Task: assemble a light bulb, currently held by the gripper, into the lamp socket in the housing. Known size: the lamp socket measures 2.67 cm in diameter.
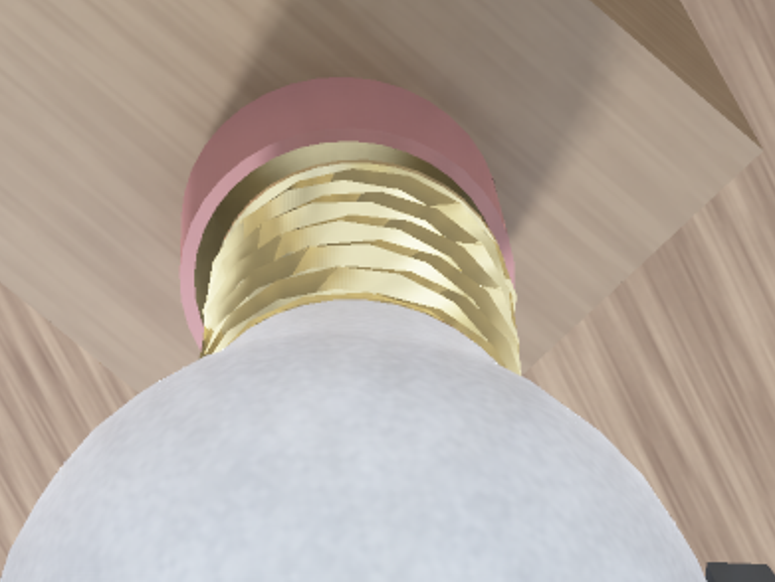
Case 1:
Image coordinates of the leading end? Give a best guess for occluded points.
[360, 290]
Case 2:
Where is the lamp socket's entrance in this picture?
[346, 281]
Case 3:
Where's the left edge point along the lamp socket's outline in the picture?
[195, 295]
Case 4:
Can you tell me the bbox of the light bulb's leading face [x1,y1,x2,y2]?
[223, 164, 500, 412]
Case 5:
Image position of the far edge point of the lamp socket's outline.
[362, 415]
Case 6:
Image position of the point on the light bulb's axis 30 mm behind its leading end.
[356, 487]
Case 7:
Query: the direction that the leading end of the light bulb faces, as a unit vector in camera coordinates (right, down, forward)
[0.14, -0.28, 0.95]
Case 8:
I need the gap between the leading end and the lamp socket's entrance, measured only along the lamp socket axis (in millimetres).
5.5 mm
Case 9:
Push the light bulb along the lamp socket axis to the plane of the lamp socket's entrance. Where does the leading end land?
[356, 260]
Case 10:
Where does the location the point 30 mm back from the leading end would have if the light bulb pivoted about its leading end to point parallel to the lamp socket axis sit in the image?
[385, 488]
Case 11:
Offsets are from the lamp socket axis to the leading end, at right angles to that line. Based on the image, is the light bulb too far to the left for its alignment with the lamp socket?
No
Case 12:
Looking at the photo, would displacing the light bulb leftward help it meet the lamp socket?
Yes
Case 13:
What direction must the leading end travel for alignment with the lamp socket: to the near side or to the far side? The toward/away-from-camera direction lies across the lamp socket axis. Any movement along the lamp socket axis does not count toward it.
Far side
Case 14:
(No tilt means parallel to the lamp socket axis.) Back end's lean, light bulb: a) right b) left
b
